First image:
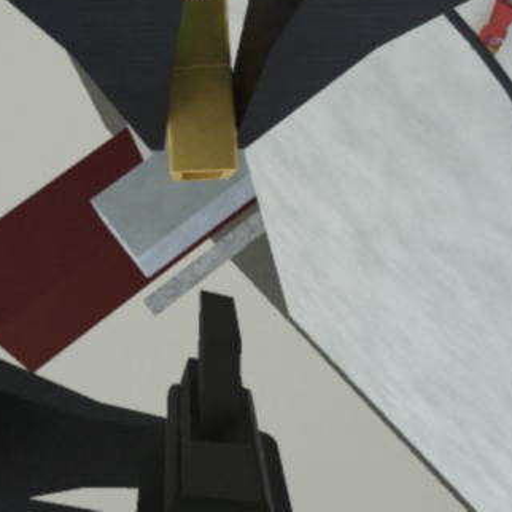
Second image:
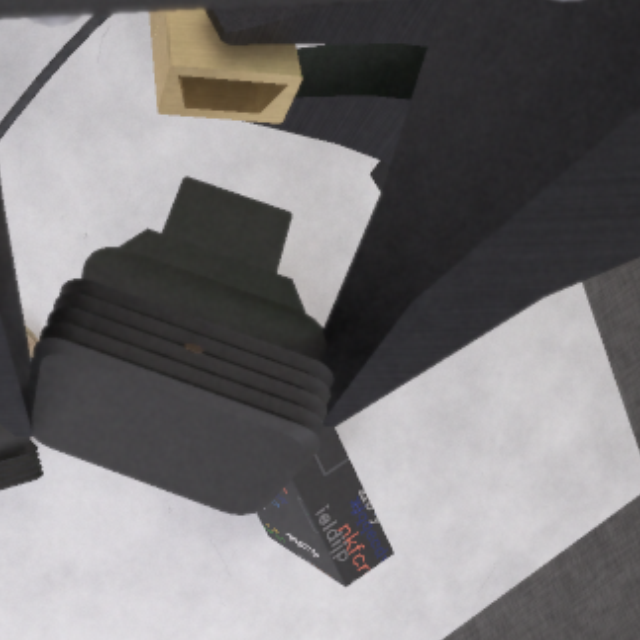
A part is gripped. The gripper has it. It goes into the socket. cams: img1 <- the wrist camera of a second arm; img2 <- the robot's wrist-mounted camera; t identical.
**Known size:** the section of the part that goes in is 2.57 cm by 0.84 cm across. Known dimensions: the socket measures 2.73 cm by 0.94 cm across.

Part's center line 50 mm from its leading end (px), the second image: (176, 377)
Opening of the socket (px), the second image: (228, 95)

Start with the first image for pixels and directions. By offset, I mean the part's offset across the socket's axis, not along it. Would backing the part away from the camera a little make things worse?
Yes

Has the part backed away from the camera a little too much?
Yes

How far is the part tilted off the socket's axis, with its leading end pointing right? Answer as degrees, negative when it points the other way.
4.7

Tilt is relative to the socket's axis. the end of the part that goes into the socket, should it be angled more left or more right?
left
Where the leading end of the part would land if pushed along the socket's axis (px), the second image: (219, 103)

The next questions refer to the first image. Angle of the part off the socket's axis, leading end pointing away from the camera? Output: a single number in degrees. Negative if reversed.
-20.4

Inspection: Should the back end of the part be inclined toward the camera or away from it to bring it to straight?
The back end should be inclined 20.4° toward the camera.
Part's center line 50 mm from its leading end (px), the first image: (213, 497)
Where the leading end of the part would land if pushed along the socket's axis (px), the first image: (211, 175)
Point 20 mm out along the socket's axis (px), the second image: (236, 158)
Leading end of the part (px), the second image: (233, 206)
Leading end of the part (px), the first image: (219, 314)
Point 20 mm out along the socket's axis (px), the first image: (206, 261)
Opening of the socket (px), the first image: (201, 175)
